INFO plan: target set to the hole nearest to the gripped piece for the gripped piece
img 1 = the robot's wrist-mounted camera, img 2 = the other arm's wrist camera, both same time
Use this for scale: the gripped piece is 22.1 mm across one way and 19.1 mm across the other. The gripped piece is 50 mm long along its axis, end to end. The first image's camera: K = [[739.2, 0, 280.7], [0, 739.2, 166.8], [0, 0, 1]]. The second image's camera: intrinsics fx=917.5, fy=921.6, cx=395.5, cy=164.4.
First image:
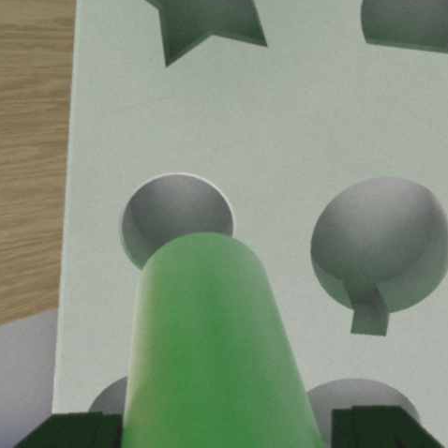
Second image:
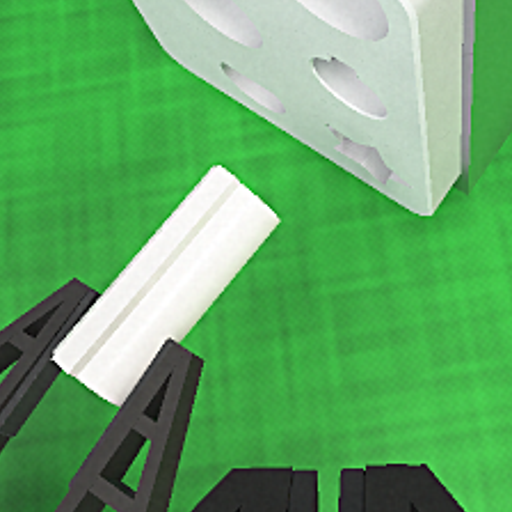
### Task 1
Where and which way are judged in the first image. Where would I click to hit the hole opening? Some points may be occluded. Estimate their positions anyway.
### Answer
[177, 228]
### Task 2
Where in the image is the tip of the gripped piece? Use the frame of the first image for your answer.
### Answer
[203, 295]
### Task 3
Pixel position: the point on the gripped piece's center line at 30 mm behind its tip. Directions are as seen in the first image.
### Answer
[217, 414]
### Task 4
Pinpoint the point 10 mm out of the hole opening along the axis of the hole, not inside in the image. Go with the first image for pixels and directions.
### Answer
[175, 248]
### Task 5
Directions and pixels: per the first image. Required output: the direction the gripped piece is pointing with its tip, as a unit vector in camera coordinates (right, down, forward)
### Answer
[-0.15, -0.25, 0.96]
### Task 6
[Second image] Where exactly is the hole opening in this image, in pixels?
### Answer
[348, 89]
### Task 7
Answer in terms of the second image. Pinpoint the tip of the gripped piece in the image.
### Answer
[246, 194]
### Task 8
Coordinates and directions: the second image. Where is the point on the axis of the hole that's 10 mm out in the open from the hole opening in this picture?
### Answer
[322, 123]
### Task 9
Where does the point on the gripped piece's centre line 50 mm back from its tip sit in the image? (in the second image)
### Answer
[91, 377]
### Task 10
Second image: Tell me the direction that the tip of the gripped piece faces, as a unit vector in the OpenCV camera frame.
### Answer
[0.61, -0.76, 0.23]
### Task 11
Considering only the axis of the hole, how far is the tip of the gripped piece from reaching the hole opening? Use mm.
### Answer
32.3 mm
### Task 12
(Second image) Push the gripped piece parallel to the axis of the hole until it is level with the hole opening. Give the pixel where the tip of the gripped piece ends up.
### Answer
[331, 82]
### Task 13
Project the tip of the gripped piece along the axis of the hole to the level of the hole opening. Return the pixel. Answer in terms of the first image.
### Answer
[206, 220]
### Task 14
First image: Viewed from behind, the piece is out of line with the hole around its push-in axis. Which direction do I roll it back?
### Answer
Clockwise
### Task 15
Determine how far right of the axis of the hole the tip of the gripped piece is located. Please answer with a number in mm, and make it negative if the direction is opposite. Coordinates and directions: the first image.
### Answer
5.1
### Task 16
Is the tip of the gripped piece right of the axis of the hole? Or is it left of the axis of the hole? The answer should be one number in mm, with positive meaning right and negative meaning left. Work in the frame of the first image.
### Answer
5.1
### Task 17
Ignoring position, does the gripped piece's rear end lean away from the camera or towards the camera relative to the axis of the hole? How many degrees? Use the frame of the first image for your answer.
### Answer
Towards, 0.9°
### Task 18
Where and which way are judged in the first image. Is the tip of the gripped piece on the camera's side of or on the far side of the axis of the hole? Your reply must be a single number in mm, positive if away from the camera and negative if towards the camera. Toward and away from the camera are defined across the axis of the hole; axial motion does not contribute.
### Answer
-2.1
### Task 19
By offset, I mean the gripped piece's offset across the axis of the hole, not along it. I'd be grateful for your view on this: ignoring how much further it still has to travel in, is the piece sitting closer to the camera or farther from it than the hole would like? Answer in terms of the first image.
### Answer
closer
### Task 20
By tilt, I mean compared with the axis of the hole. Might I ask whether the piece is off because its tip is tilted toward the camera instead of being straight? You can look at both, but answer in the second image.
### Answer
Yes
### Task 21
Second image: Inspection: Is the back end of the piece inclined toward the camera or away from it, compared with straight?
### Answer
The back end is inclined 2.1° away from the camera.
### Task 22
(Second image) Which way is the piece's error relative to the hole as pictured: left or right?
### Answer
Left
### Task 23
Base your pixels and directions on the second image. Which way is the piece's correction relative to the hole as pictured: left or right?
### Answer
Right
